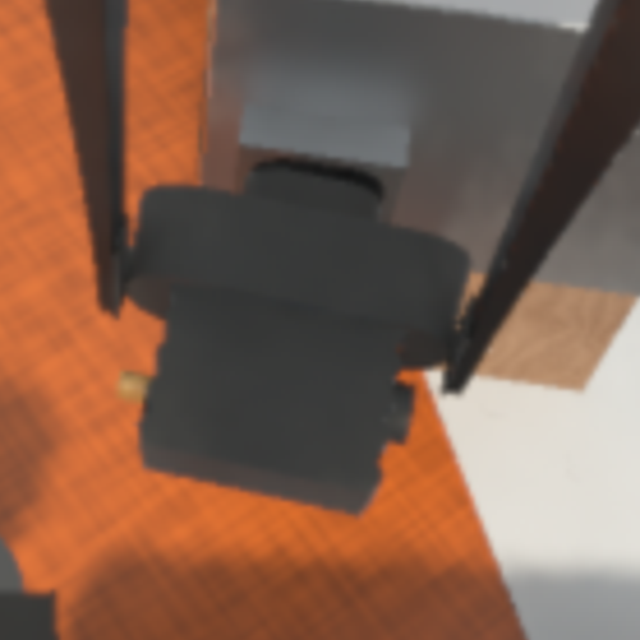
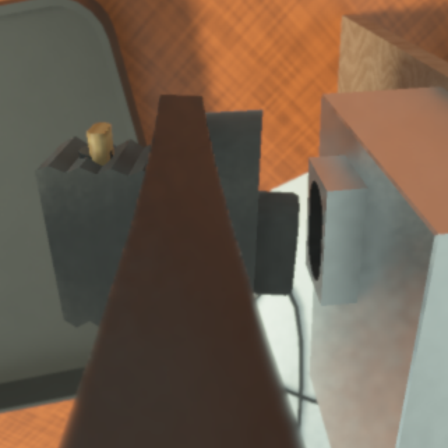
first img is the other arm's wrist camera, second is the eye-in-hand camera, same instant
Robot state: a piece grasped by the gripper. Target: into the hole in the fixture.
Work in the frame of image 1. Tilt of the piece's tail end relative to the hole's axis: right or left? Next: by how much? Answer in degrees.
4° left

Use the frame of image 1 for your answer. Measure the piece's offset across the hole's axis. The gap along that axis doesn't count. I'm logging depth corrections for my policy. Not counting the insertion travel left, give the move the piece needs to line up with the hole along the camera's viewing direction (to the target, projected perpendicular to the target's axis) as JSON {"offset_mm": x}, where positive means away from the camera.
{"offset_mm": 5.5}

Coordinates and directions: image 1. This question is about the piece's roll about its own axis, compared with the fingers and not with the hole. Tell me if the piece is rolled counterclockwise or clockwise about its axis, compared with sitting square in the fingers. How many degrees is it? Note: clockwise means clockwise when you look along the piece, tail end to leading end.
0°

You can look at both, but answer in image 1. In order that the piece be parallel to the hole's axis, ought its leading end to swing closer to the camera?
no

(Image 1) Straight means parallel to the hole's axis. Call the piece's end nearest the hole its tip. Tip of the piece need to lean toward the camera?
No
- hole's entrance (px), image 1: (316, 185)
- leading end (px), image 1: (312, 192)
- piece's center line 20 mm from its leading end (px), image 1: (285, 323)
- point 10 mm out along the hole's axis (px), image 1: (309, 244)
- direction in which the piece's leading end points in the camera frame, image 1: [0.21, -0.89, 0.40]
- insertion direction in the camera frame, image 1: [0.14, -0.83, 0.53]
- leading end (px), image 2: (294, 245)
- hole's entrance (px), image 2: (314, 232)
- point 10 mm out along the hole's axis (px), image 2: (262, 236)
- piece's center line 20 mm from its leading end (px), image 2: (184, 240)
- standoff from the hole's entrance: 4.9 mm
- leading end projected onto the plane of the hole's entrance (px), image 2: (321, 243)
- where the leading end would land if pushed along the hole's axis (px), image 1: (316, 163)

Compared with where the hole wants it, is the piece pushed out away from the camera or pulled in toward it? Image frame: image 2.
Pulled in

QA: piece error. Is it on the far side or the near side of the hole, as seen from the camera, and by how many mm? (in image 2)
Near side, 5.1 mm
